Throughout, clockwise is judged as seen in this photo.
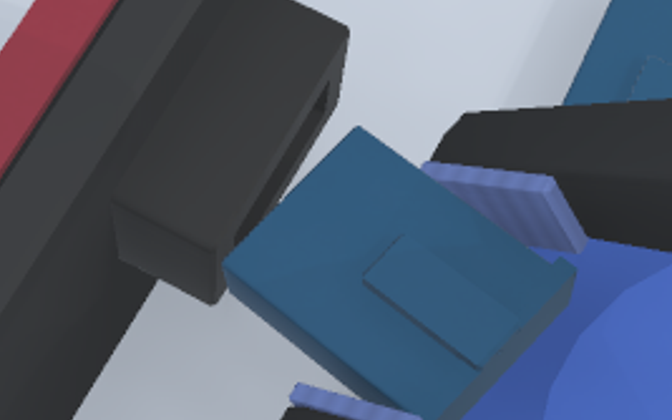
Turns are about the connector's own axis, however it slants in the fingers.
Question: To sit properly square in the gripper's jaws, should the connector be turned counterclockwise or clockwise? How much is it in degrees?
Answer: Counterclockwise, 2°
